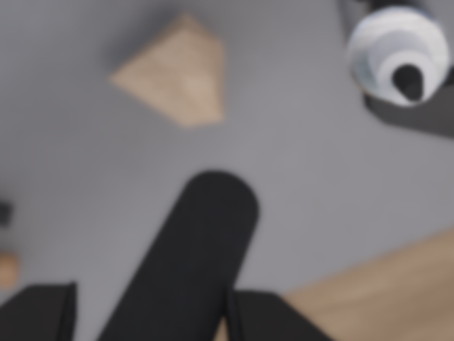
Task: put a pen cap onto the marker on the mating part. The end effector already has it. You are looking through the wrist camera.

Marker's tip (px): (413, 93)
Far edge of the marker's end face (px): (414, 103)
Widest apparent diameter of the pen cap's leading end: 83 px
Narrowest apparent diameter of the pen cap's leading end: 70 px
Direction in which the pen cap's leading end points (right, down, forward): [0.32, -0.28, 0.91]
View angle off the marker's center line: 21.4°
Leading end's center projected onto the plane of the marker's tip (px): (220, 201)

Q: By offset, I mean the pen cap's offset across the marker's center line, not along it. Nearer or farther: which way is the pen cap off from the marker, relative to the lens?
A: Farther

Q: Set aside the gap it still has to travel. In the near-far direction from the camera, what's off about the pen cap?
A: It's too far from the camera.

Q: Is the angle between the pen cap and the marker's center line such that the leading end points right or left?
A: Right

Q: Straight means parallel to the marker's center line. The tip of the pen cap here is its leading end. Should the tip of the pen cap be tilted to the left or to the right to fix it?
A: The tip should be tilted to the left.

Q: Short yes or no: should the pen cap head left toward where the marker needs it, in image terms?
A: No

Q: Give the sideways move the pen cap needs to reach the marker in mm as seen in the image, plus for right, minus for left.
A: +25.3 mm
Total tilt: 8.6°
